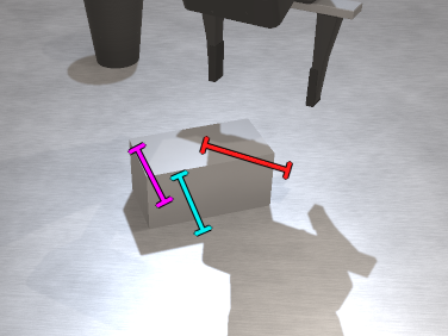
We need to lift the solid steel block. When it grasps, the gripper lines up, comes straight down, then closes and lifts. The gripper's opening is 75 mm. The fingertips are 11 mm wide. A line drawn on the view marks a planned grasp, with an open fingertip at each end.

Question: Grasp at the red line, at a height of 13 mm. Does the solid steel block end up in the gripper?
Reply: No
